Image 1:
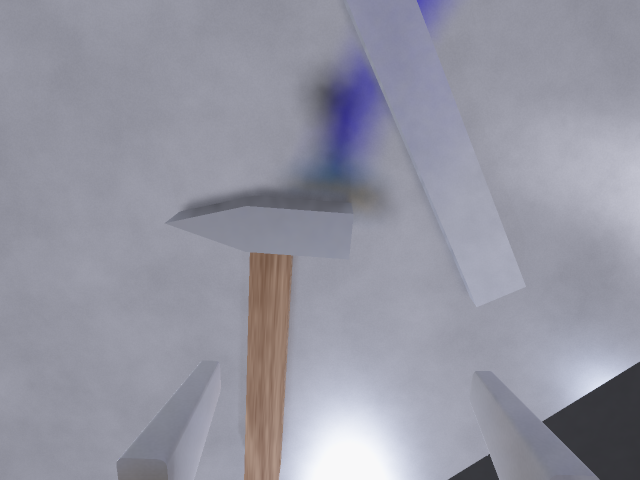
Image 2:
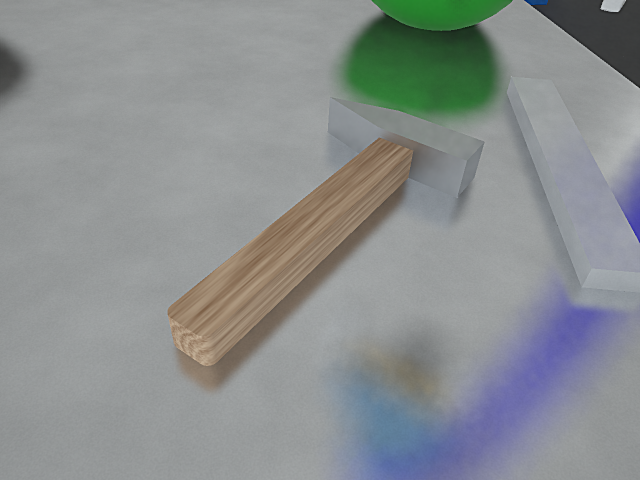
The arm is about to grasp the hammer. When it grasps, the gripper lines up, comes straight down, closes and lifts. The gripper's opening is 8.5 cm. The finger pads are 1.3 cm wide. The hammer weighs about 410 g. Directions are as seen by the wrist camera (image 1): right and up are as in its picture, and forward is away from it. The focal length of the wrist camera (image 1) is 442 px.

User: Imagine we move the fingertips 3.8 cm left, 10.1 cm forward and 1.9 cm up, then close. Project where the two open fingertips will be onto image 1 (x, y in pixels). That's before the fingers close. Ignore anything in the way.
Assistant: (194, 288) and (343, 293)

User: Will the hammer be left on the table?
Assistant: No

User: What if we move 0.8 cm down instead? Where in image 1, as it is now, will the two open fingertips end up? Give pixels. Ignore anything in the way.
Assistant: (221, 398) and (472, 408)

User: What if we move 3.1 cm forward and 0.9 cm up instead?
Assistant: (237, 329) and (444, 337)

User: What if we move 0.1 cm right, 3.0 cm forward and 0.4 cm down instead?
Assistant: (239, 363) and (448, 371)

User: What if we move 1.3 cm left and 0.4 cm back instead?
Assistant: (179, 379) and (436, 388)

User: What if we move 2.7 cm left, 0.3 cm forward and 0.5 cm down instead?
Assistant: (144, 387) and (389, 397)

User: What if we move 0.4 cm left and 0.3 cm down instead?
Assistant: (209, 385) and (459, 394)

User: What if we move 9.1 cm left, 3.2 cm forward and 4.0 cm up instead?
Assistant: (16, 256) and (223, 263)
